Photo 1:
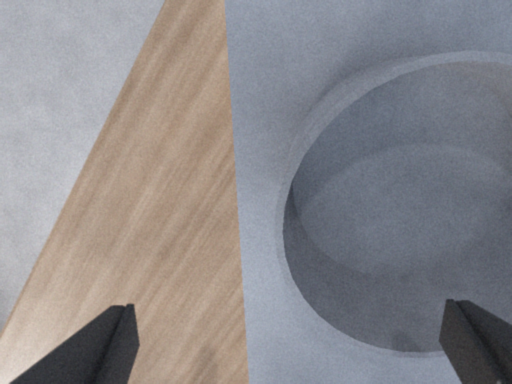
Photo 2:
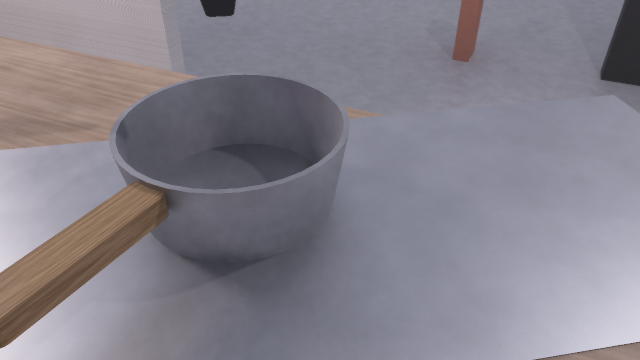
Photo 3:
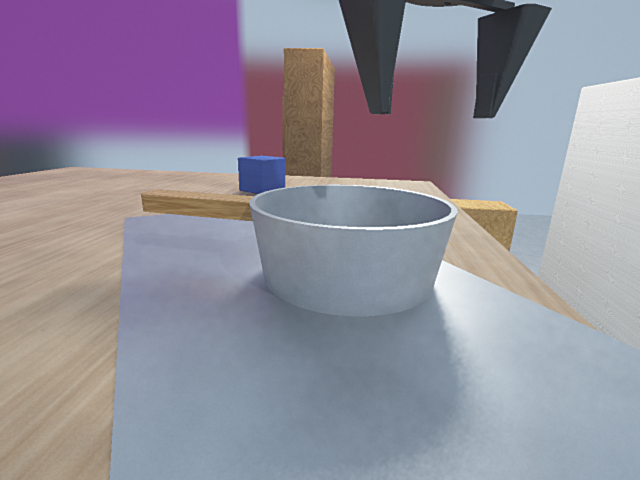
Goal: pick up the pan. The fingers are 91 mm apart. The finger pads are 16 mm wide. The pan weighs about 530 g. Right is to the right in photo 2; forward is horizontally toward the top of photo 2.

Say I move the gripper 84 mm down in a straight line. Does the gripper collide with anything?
No.
